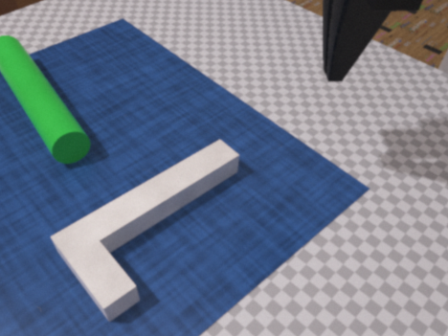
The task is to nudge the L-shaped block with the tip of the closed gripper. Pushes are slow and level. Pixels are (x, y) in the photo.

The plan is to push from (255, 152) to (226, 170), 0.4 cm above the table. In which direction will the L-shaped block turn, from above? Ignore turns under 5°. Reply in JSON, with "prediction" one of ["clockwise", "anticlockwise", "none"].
{"prediction": "none"}

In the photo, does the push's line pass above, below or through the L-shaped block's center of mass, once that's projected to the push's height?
Through it

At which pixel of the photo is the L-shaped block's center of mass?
(144, 216)
